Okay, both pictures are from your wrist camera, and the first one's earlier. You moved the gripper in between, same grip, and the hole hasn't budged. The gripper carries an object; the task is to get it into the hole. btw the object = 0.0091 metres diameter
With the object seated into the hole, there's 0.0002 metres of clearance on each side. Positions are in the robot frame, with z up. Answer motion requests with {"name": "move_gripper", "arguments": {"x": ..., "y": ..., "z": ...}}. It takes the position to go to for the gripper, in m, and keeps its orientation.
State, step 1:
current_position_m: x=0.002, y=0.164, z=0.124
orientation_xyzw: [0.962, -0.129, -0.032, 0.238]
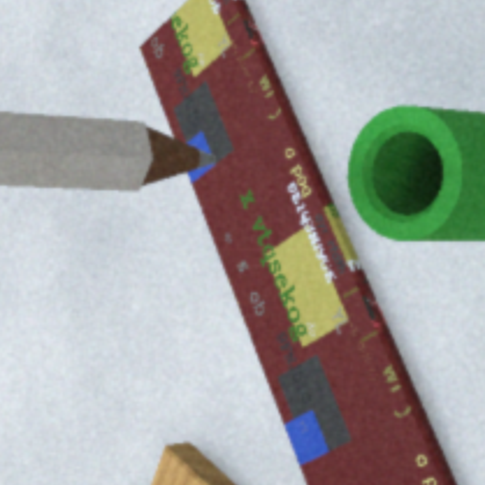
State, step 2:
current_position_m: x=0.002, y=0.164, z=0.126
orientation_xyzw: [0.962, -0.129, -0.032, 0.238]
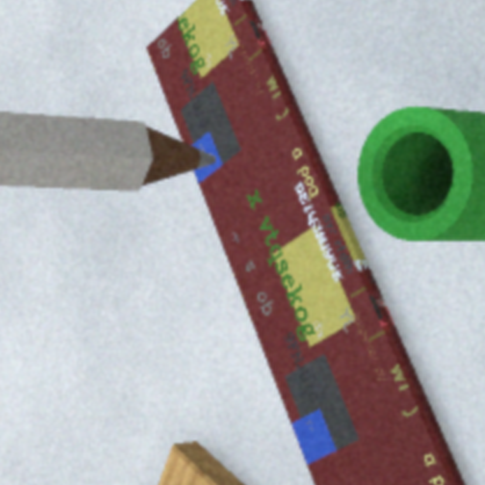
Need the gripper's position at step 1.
x=0.002, y=0.164, z=0.124

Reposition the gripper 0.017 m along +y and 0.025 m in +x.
{"name": "move_gripper", "arguments": {"x": 0.027, "y": 0.181, "z": 0.126}}
